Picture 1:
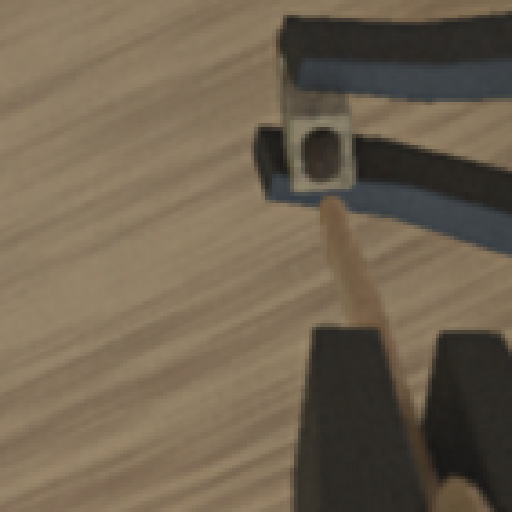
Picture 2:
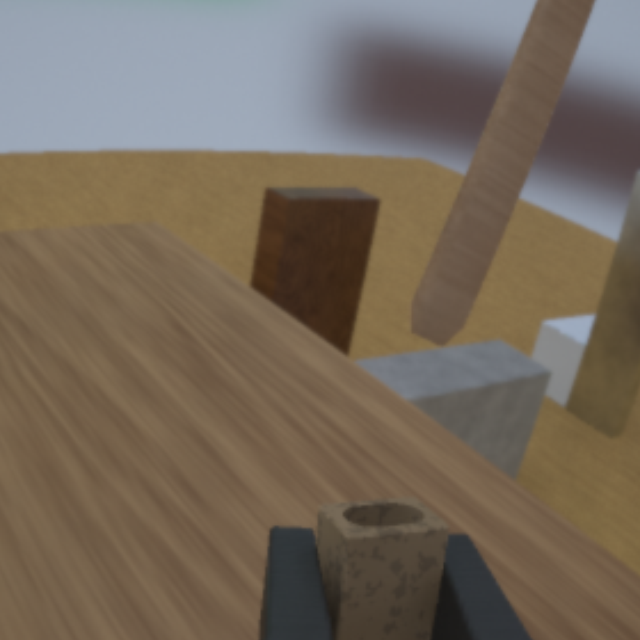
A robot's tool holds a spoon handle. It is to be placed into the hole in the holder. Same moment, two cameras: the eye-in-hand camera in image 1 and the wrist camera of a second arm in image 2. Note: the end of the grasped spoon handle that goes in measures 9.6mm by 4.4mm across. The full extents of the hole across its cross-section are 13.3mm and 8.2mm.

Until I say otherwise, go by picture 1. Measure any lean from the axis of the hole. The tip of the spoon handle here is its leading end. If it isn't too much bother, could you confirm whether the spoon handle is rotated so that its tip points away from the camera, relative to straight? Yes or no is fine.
Yes
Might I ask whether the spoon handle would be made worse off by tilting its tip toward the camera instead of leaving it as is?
No
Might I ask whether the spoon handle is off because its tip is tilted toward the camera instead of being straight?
No
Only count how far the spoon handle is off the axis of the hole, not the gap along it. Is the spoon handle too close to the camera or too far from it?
Too close
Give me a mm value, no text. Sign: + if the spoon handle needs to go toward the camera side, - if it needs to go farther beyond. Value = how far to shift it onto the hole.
-4.9
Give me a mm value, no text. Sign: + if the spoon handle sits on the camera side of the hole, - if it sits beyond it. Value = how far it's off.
4.9
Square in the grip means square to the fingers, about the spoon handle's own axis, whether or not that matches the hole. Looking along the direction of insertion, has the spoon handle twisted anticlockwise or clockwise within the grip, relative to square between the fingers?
anticlockwise
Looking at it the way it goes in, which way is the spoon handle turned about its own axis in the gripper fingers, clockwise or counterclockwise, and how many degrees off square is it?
9° counterclockwise
